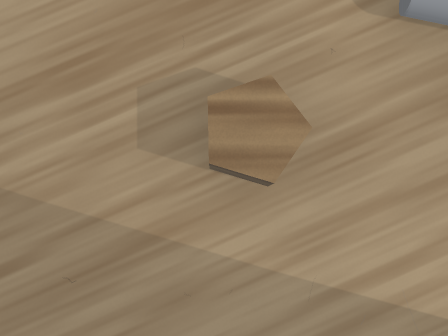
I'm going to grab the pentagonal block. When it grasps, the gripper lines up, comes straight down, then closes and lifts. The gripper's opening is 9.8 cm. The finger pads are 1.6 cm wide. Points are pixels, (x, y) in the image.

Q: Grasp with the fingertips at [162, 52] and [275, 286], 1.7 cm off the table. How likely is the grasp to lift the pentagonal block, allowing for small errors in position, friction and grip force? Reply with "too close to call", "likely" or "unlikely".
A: too close to call
